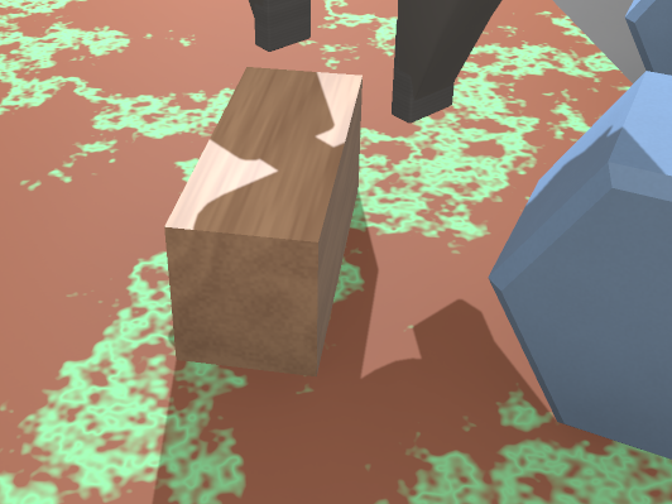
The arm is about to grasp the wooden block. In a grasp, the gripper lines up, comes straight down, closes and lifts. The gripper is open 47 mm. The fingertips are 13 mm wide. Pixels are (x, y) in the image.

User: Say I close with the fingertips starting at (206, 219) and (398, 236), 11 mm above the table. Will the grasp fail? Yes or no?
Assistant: No
